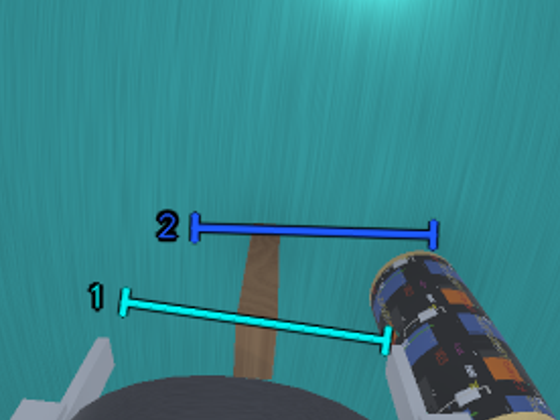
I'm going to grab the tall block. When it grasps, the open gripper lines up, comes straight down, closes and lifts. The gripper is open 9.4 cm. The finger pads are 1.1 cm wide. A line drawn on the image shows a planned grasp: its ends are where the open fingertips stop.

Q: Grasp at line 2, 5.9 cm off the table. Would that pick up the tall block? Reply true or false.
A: false
